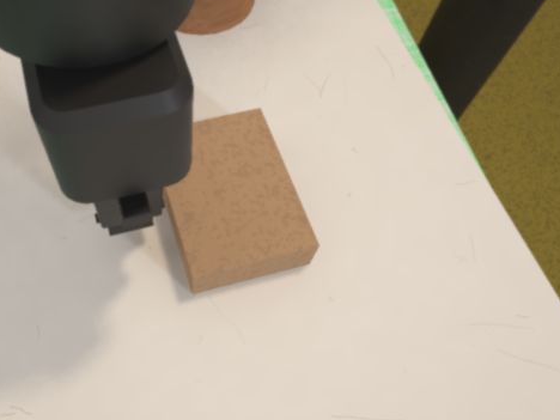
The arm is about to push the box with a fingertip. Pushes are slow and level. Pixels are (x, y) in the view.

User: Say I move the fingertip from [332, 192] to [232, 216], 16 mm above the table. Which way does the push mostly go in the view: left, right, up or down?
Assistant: left

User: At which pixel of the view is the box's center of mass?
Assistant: [227, 196]

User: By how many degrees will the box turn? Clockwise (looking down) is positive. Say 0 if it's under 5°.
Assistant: 20
